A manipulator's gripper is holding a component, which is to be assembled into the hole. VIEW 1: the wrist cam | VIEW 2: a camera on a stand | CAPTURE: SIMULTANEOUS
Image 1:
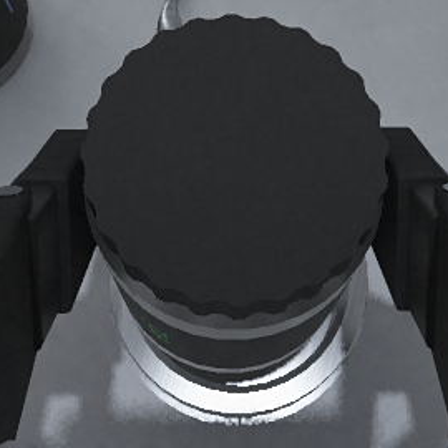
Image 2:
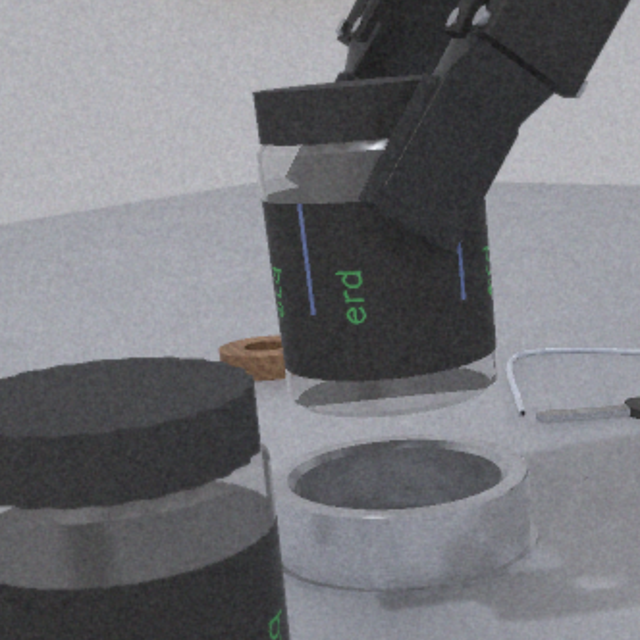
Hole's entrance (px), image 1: (238, 274)
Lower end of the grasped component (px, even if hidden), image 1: (229, 256)
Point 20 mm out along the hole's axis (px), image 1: (238, 259)
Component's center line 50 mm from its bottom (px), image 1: (232, 196)
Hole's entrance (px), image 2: (398, 471)
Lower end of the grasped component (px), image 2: (394, 390)
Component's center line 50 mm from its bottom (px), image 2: (373, 197)
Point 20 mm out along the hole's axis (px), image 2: (393, 401)
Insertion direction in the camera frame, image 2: [0.05, 0.93, 0.37]
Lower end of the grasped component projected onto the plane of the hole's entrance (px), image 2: (400, 474)
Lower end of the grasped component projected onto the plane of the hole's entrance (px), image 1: (230, 273)

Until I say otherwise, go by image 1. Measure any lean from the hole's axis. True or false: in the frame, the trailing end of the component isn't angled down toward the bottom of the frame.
True

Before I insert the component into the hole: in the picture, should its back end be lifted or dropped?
Dropped

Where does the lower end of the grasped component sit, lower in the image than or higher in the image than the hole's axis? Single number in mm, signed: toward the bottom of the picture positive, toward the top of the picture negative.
-0.2

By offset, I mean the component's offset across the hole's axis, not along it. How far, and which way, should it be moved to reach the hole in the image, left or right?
2.2 mm right
